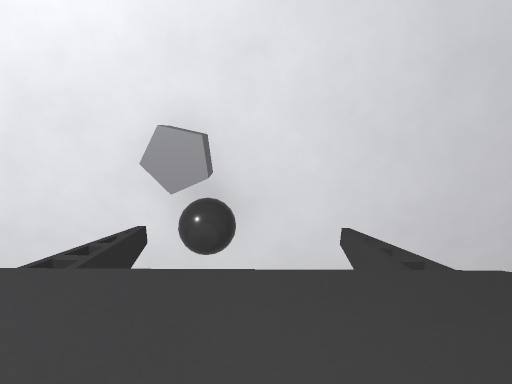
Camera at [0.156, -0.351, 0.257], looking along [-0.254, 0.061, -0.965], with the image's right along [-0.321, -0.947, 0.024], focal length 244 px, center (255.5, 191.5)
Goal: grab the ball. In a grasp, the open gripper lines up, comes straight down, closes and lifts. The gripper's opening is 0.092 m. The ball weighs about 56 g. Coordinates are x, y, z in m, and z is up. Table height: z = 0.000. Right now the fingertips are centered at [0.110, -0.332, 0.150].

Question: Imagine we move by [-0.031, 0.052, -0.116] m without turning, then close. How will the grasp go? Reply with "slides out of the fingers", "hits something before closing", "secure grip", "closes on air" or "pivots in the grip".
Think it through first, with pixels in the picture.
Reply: Open fingertips: [159, 227] and [254, 228]
Their height above the table: 0.034 m
Way in: clear.
The fingers overlap it by 0.022 m from their tips.
Width at the pads: 0.054 m
Once gripped, the pads press on it about 10° from head-on.
Weight: about 56 g
Center of mass: [207, 225], 0.001 m horizontally from the middle of where it's gripped
The pads can hold that.
Answer: secure grip
